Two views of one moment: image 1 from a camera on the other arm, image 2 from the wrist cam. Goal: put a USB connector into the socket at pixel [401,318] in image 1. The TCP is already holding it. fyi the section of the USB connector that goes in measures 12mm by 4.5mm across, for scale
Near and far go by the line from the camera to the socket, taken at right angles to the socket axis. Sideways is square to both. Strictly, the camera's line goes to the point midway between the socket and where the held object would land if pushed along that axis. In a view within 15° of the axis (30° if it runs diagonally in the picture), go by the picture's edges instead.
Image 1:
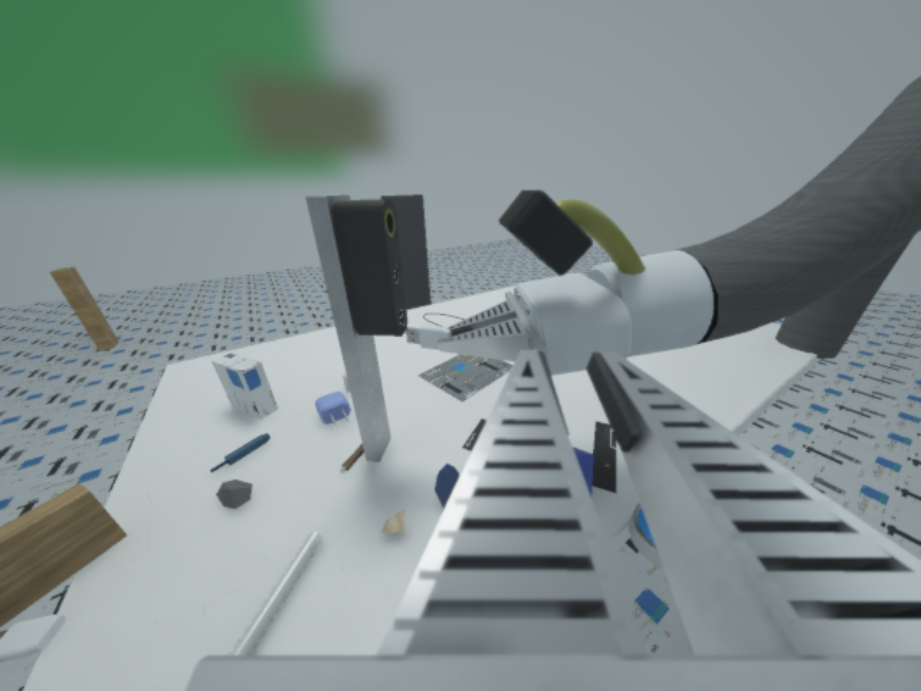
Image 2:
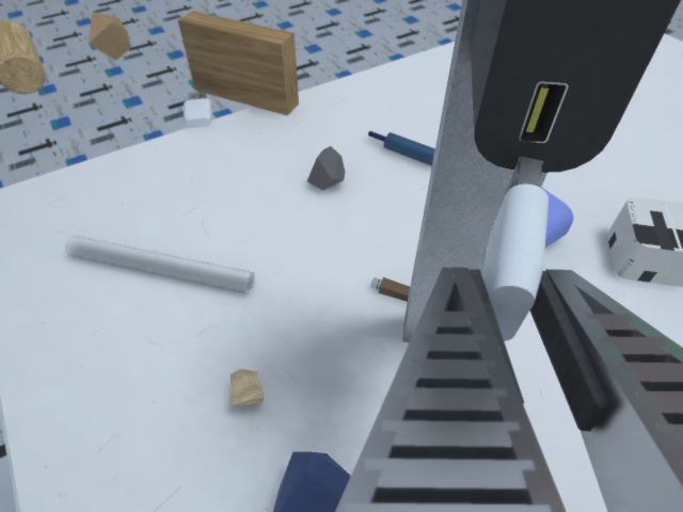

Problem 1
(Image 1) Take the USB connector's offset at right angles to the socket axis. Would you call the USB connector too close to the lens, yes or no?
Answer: No
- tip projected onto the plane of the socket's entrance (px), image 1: (403, 334)
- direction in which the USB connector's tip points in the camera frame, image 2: [0.32, -0.73, 0.61]
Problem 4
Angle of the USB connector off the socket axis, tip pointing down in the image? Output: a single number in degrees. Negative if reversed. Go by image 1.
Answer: -4
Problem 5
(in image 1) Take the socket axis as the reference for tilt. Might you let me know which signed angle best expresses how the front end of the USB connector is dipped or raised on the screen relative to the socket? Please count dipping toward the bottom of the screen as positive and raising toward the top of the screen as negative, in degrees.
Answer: -4°
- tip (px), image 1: (407, 334)
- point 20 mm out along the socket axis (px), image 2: (556, 182)
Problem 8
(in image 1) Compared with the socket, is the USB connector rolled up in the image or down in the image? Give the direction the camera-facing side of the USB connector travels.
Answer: up
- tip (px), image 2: (522, 180)
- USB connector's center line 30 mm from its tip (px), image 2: (507, 290)
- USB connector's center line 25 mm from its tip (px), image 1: (437, 338)
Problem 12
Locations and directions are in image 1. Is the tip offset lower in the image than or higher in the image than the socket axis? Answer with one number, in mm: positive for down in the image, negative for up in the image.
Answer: 13
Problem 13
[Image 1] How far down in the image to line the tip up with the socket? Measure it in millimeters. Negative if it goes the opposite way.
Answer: -13
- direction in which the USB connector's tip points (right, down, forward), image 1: [-0.95, -0.12, 0.27]
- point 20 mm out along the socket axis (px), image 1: (427, 318)
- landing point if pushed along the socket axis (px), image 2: (520, 171)
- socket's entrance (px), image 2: (542, 113)
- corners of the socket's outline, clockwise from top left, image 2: (539, 82), (567, 85), (545, 141), (519, 139)
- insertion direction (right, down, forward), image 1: [-0.99, -0.04, 0.13]
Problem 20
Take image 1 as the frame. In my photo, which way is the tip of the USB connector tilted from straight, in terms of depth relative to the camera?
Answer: Away from the camera
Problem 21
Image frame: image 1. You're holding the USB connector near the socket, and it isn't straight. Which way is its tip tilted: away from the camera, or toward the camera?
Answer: away
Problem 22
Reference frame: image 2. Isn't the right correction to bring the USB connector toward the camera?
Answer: Yes
